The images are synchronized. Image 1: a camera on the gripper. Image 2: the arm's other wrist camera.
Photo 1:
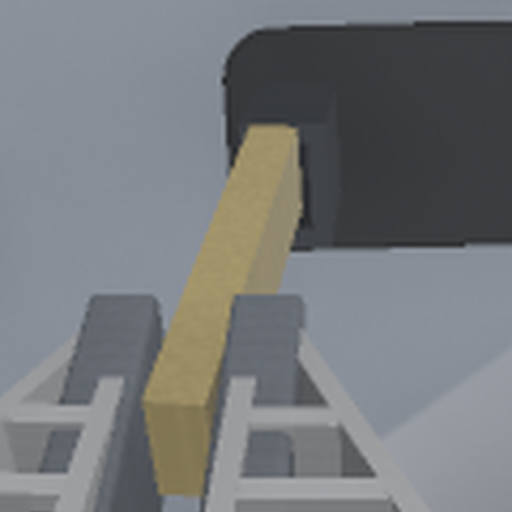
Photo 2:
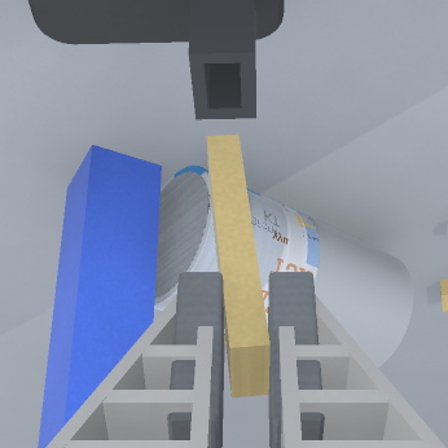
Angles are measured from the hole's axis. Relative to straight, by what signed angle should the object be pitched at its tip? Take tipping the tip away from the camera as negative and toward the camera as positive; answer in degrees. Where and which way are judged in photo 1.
-15°
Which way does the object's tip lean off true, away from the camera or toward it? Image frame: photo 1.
Toward
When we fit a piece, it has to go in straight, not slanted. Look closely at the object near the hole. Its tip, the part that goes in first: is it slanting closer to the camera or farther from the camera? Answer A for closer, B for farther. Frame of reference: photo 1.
A
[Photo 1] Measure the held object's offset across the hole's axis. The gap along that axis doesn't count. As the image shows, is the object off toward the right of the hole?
No
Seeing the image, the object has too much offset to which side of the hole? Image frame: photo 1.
The left
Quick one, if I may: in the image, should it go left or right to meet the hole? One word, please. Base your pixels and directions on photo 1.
right
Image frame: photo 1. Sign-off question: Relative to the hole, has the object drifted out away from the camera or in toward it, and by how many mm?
In toward the camera, 5.0 mm
